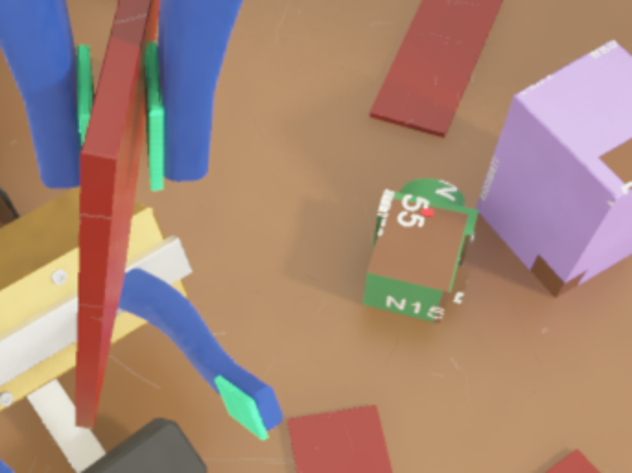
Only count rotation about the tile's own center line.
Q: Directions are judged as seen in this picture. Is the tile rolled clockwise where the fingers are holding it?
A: Yes
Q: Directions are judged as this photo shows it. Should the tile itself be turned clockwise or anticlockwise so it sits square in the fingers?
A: Anticlockwise
